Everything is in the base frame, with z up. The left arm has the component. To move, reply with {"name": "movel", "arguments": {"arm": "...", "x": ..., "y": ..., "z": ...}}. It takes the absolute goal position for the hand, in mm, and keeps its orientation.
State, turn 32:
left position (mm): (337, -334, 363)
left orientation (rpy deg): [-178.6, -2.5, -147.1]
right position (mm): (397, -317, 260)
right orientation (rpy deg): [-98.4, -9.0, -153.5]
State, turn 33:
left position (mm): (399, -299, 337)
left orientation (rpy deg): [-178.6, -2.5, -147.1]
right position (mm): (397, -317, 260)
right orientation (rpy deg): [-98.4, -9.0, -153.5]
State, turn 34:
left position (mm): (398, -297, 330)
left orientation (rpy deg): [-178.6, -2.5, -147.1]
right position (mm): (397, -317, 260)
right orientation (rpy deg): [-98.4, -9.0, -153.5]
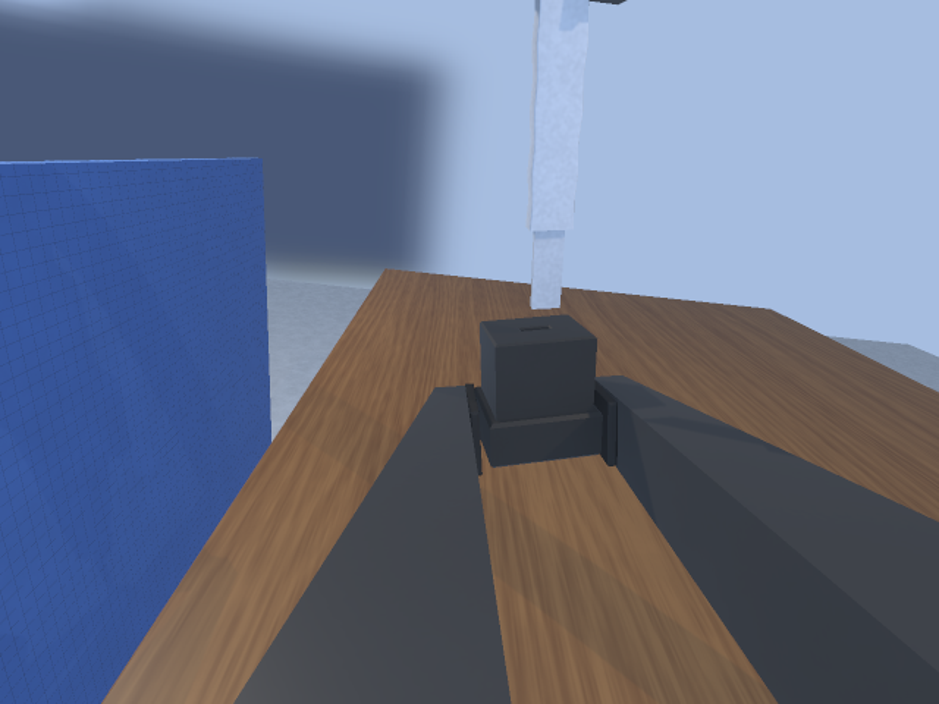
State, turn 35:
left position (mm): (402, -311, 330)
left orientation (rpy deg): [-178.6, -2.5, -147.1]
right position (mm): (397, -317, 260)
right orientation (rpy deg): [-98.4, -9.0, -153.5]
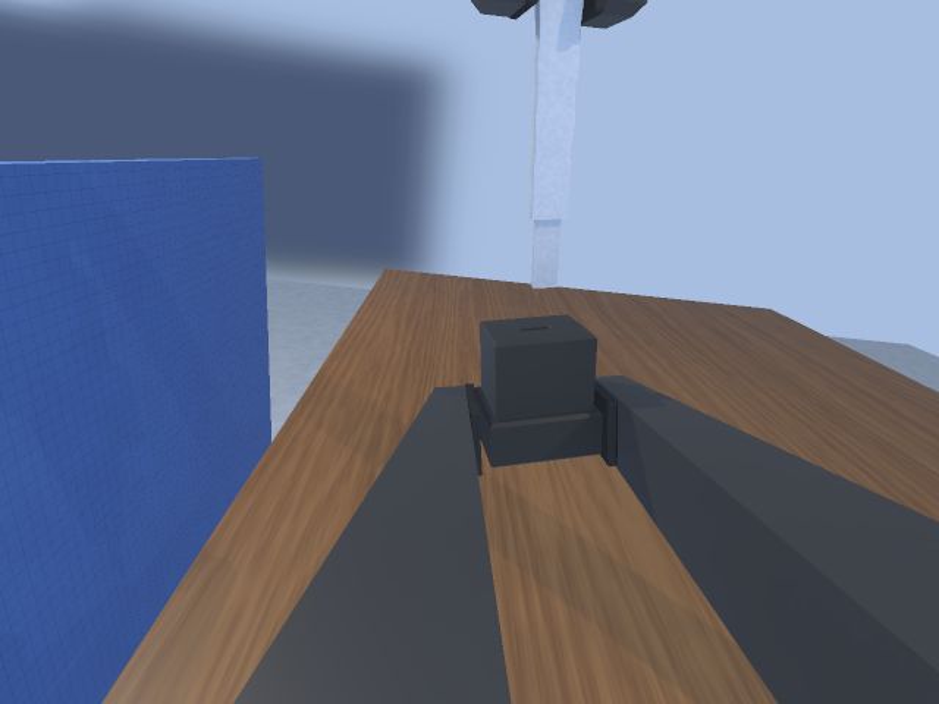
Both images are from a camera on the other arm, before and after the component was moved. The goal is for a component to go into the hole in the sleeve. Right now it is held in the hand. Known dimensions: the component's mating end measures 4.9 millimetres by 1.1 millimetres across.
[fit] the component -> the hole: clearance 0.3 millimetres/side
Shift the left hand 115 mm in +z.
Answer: {"name": "movel", "arguments": {"arm": "left", "x": 402, "y": -311, "z": 445}}
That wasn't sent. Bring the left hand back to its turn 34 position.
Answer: {"name": "movel", "arguments": {"arm": "left", "x": 398, "y": -297, "z": 330}}
